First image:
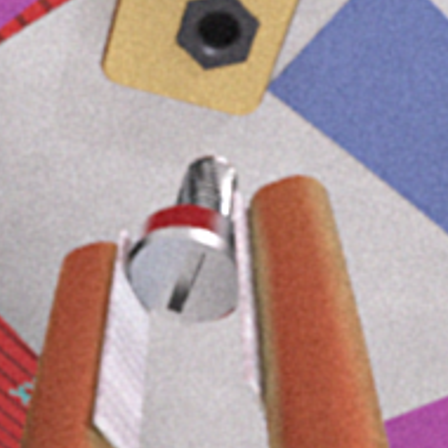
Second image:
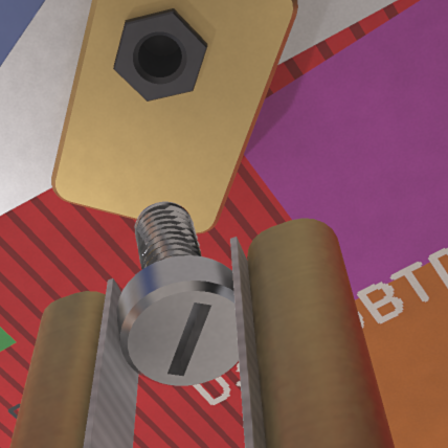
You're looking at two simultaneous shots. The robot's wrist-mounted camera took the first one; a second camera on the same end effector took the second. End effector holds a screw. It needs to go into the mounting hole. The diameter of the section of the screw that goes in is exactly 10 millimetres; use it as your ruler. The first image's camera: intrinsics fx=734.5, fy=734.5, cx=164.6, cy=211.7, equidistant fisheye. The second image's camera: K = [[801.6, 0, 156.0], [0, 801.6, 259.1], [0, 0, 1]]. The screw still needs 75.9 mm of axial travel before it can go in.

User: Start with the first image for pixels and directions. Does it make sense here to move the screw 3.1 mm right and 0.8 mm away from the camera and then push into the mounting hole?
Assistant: No. Swing the screw's back end 8 degrees right, pivoting on its tip. Then make that move, and slide it straight in.
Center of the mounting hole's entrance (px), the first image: [217, 33]
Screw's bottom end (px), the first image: [211, 177]
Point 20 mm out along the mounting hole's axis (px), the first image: [219, 61]
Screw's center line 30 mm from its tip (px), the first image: [185, 281]
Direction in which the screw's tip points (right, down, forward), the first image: [0.18, -0.56, 0.81]
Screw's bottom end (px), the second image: [163, 225]
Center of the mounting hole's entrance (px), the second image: [159, 58]
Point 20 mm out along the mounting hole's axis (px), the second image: [156, 90]
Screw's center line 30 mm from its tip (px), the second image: [188, 340]
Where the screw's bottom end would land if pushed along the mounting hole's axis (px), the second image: [172, 60]
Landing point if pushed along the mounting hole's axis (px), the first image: [206, 31]
